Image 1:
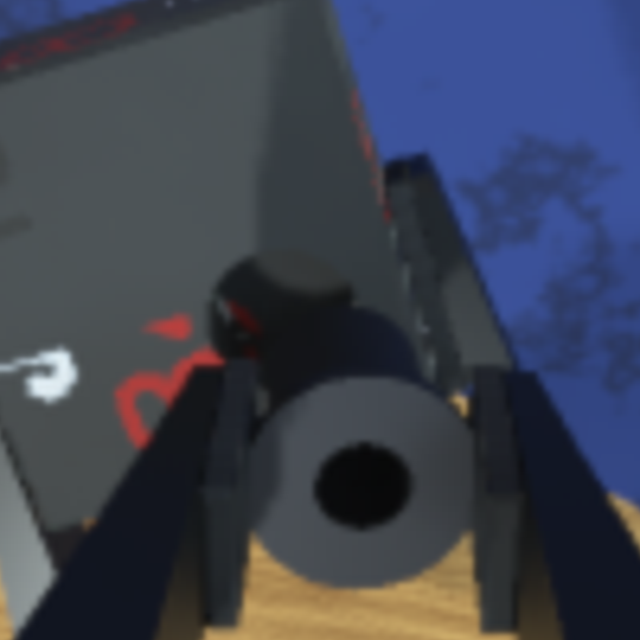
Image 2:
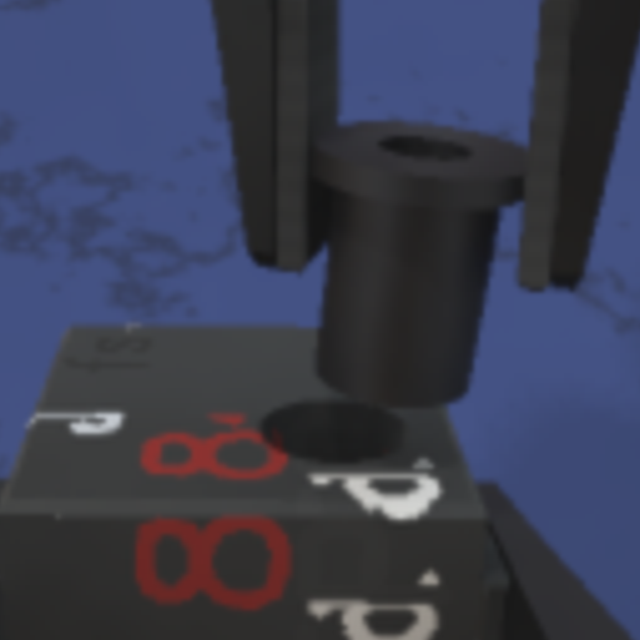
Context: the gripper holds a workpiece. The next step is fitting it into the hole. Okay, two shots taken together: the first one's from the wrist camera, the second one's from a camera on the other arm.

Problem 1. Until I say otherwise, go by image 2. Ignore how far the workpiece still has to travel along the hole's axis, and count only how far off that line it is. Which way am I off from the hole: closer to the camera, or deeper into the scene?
Closer to the camera.
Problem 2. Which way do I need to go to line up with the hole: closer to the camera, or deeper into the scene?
Deeper into the scene.
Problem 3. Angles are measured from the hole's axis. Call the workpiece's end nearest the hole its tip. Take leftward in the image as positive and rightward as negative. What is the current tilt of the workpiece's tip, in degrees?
4°
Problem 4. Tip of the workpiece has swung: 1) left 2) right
1
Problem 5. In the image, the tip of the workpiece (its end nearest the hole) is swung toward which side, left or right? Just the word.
left
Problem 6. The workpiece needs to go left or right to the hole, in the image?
Left
